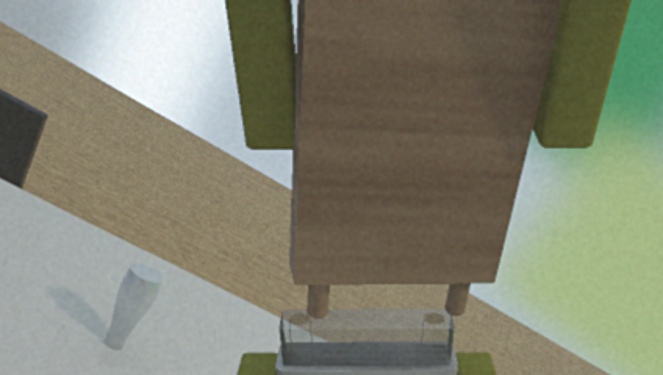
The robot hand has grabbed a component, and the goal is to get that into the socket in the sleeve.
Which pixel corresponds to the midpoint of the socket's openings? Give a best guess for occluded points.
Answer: (366, 318)
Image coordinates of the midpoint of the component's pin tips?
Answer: (387, 313)
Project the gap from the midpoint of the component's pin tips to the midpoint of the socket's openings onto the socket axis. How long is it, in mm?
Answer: 4.7 mm
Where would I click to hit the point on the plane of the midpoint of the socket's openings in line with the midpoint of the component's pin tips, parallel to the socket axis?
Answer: (386, 332)
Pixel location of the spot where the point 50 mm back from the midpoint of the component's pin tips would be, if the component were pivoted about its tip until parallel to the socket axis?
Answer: (394, 44)
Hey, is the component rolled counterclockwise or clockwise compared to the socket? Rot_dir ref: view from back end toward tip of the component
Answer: Counterclockwise
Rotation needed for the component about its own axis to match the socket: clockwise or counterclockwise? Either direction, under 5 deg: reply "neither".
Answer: Clockwise
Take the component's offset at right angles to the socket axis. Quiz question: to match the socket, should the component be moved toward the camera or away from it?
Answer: Away from it
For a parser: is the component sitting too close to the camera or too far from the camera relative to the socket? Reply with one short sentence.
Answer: It is too close to the camera.
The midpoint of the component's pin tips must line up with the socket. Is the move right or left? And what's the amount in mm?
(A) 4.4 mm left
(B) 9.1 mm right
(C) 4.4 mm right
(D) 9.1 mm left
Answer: A
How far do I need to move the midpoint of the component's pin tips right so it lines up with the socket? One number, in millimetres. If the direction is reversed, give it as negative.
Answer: -4.4
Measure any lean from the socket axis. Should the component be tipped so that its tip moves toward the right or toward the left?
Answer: Its tip should move toward the right.
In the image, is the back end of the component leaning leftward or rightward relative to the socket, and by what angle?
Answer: Rightward, 6°
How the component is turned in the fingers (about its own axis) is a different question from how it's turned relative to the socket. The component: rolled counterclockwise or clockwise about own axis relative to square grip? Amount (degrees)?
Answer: Counterclockwise, 12 deg
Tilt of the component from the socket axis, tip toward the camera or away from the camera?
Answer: Toward
